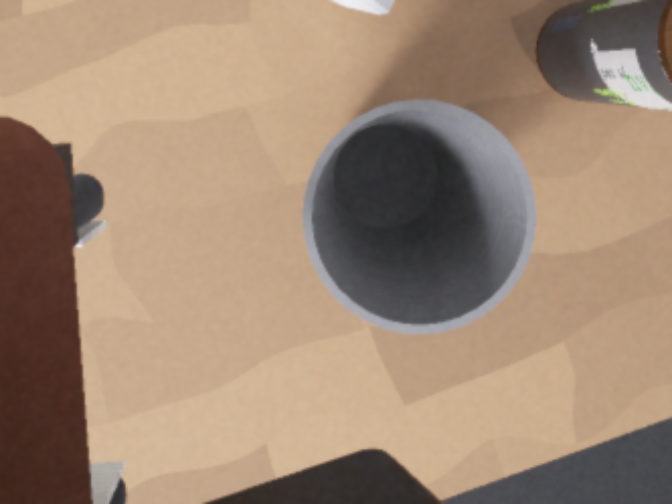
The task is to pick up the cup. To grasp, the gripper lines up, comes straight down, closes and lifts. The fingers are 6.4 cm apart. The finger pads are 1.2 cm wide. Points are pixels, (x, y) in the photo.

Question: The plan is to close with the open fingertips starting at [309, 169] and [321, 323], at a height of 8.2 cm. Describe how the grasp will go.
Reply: A finger hits the cup on the way in.
